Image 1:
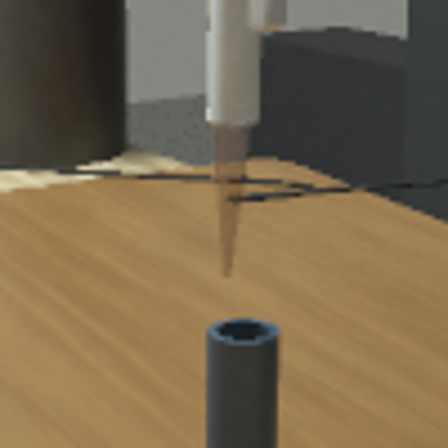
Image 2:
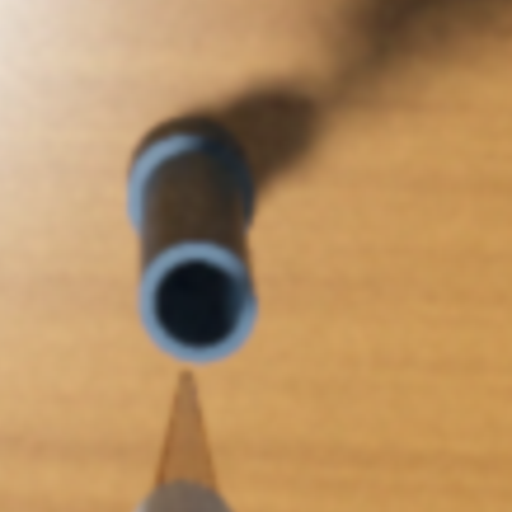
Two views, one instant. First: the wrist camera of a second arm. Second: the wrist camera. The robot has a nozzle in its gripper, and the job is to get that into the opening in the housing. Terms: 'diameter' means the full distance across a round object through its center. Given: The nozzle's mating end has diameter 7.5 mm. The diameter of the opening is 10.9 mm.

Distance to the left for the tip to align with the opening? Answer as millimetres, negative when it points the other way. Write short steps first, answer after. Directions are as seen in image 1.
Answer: Tip at (226, 277), opening at (243, 330)
Gap along the axis ≈ 10.9 mm
Pushed straight in, it lands at (226, 330)
Its miss has a component of 17.4 px to the left
Scale that way ≈ 5.14 px/mm
Offset = 17.4 / 5.14 = 3.4 mm
=> -3.4
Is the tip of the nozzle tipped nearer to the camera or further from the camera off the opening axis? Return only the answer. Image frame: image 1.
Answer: nearer
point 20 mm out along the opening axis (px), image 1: (244, 231)
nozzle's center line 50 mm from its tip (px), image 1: (236, 15)
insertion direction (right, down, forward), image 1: [0.02, 0.96, 0.27]
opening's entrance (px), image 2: (197, 303)
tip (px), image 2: (186, 376)
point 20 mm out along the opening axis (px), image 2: (204, 394)
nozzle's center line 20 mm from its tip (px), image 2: (185, 473)
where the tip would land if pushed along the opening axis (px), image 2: (184, 328)
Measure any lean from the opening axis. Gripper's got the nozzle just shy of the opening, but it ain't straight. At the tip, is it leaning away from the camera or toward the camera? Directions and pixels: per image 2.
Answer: Away
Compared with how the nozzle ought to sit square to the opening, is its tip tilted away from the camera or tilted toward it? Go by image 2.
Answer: Away from the camera
